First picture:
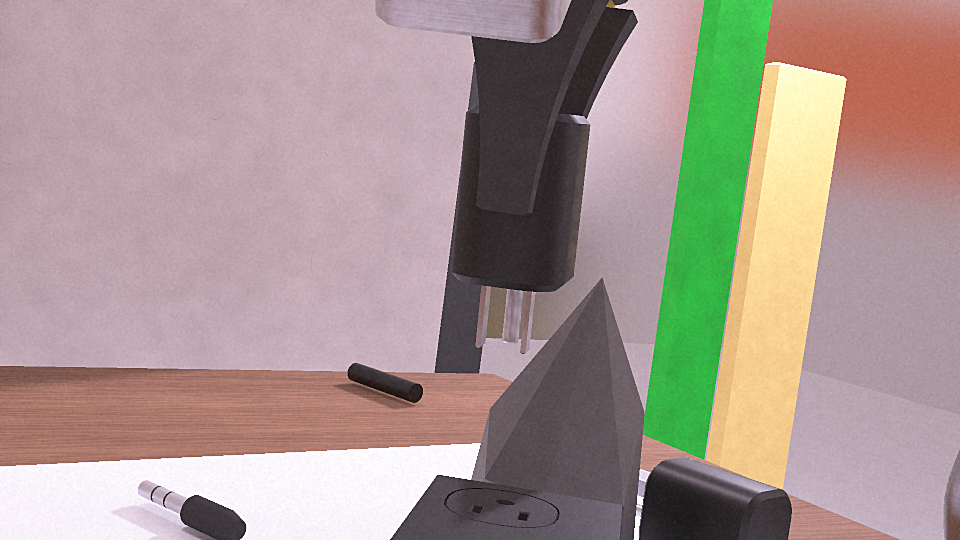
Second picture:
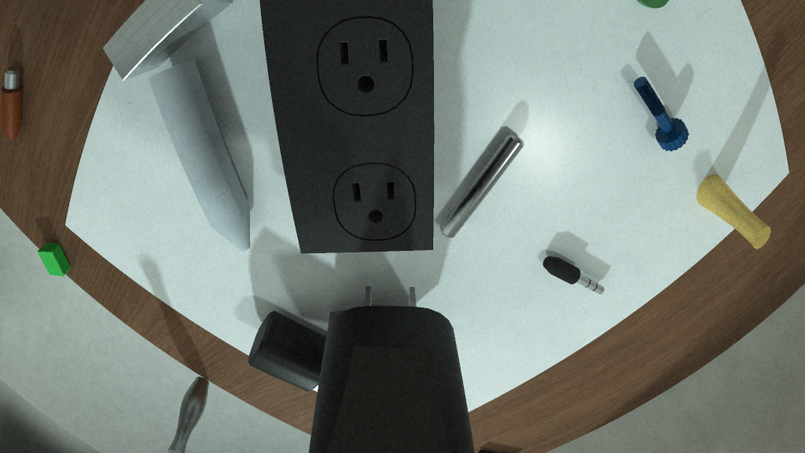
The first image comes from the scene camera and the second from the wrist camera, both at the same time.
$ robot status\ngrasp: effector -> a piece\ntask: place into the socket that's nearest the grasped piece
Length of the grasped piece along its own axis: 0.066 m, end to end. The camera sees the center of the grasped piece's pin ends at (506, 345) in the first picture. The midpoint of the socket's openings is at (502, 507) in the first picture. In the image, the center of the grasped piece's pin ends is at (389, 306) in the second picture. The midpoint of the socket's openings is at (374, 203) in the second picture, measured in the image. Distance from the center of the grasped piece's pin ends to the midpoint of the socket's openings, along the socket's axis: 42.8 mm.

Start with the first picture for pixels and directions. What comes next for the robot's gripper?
Tilt the piece's rear end 3° away from the camera, pivoting on its leading end. Twist it 4° counterclockwise, as seen from its rear end. Move the piece 4.9 mm right and 12.4 mm toward the camera. Then guide it straight in.
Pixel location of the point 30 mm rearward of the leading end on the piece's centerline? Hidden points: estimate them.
(516, 241)
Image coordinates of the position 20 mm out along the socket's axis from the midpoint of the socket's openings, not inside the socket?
(511, 436)
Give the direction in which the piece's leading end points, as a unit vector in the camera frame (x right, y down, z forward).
[-0.10, 0.99, 0.13]
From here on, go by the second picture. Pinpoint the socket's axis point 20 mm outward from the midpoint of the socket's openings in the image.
(371, 233)
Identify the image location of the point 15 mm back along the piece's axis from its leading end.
(389, 342)
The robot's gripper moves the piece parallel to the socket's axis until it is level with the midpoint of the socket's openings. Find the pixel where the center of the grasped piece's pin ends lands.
(391, 229)
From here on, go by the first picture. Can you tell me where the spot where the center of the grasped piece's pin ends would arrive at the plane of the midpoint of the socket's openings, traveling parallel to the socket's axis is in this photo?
(486, 492)
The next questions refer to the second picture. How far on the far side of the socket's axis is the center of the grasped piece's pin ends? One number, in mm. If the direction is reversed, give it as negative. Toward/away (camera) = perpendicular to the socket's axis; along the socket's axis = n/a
11.1
